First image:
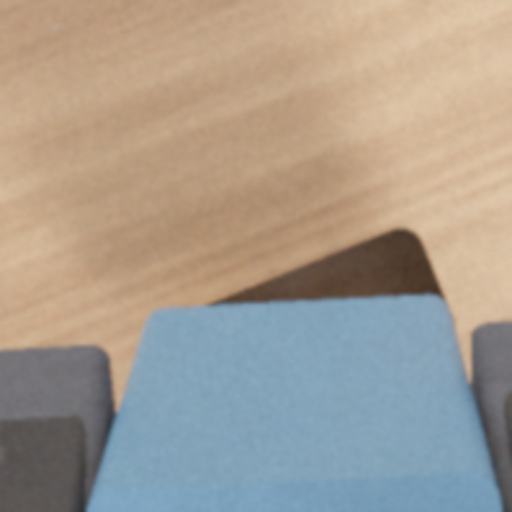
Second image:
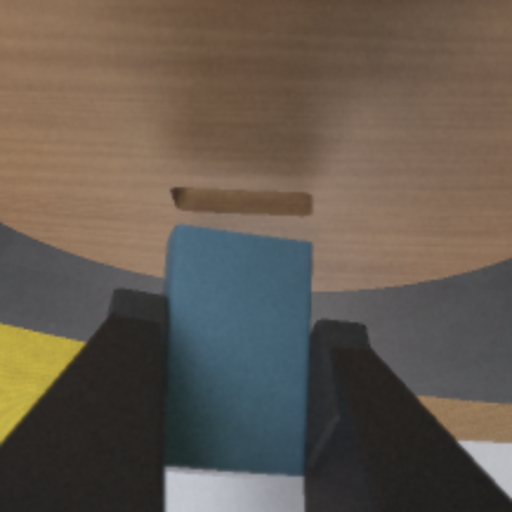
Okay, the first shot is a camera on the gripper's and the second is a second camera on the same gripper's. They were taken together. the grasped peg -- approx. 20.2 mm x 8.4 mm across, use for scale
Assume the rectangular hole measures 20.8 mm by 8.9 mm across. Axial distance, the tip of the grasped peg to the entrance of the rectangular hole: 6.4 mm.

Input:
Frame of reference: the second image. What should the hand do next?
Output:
Turn the grasped peg 19° counterclockwise, as seen from its rear end. Then push it straight in.
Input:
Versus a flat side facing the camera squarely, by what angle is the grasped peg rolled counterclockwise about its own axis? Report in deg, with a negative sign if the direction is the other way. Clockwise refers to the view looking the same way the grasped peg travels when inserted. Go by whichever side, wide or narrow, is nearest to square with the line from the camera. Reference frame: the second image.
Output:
-13
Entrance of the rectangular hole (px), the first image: (299, 337)
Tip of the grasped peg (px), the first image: (300, 366)
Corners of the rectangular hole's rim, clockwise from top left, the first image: (135, 333), (414, 220), (463, 342), (183, 455)
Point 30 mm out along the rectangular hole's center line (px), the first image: (312, 495)
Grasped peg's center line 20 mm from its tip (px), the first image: (298, 473)
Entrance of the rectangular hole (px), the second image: (242, 202)
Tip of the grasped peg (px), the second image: (239, 242)
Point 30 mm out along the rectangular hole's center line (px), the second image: (223, 403)
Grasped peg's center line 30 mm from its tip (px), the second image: (226, 450)
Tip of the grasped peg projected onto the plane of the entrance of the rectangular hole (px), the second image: (243, 202)
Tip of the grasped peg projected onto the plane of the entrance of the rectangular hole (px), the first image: (297, 338)
